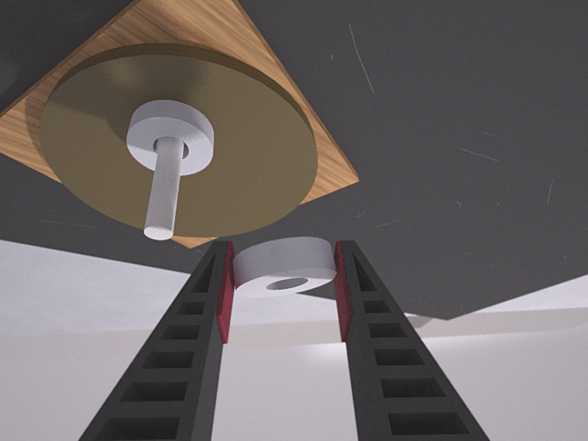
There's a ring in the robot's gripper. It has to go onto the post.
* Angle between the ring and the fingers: 26.2°
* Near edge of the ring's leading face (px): (292, 236)
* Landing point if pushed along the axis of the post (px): (280, 226)
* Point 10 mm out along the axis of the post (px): (154, 260)
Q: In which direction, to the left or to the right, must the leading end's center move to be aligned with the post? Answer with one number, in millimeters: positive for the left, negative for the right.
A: 40
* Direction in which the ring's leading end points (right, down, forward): [-0.18, -0.90, 0.39]
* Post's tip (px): (158, 233)
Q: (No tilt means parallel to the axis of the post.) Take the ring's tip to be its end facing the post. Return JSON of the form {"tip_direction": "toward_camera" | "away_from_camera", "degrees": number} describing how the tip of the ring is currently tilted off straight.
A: {"tip_direction": "toward_camera", "degrees": 7.9}
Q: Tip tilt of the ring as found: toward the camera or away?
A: As found, the tip is tilted 7.9° toward the camera.
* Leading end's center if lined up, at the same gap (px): (154, 263)
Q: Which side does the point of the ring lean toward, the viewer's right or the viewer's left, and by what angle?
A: The viewer's left, 7.5°
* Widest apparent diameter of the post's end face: 29 px
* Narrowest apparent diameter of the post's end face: 14 px
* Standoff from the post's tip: 11 mm
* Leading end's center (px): (282, 255)
